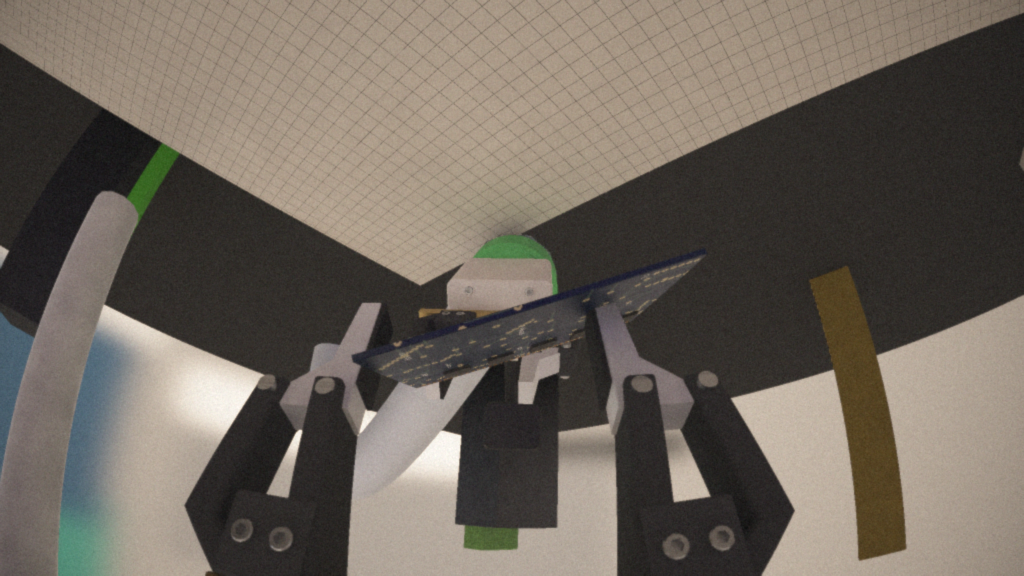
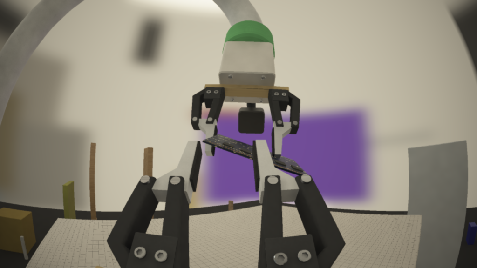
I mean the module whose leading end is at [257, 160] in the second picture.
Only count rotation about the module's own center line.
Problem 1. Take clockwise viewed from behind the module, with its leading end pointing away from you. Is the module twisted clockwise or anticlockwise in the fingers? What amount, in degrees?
Anticlockwise, 17 degrees

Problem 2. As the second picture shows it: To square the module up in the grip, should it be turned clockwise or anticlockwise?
Anticlockwise
